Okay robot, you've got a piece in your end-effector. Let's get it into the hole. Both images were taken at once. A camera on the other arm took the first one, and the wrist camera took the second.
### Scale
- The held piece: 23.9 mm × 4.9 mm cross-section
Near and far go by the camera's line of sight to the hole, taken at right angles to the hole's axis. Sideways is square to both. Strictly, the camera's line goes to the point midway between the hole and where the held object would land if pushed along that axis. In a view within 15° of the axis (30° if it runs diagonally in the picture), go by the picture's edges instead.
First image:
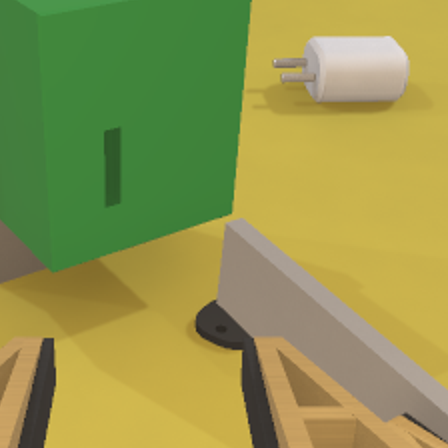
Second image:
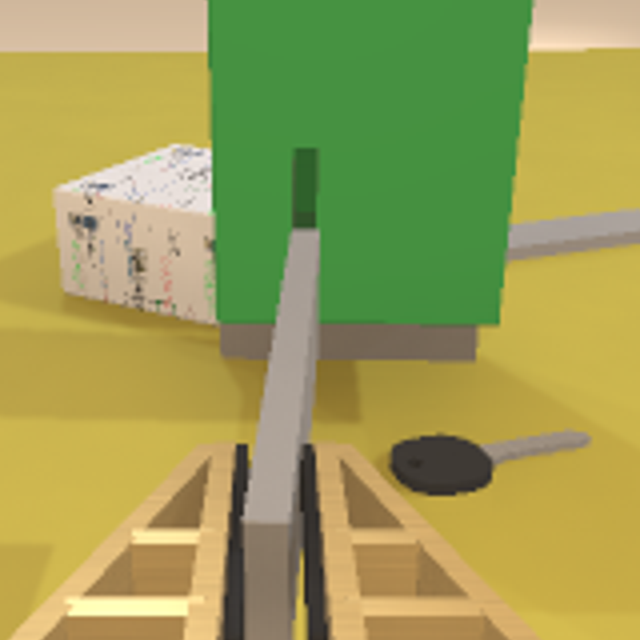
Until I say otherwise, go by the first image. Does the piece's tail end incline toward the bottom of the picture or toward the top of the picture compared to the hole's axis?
down

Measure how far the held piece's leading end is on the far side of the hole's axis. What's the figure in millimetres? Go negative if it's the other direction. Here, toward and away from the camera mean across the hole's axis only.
0.8
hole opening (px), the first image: [112, 168]
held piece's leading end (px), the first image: [228, 261]
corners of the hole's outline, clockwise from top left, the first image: [104, 130], [120, 126], [121, 203], [105, 207]
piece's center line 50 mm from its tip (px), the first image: [363, 384]
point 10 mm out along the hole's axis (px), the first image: [131, 182]
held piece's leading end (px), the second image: [304, 293]
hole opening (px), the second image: [304, 203]
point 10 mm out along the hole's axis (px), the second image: [304, 216]
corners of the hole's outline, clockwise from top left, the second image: [293, 148], [317, 148], [315, 255], [292, 255]
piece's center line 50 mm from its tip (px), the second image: [288, 433]
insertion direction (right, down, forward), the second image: [0.03, -0.48, 0.88]
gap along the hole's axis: 54.9 mm
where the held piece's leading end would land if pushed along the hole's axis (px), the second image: [305, 207]
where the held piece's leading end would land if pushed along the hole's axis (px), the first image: [113, 170]
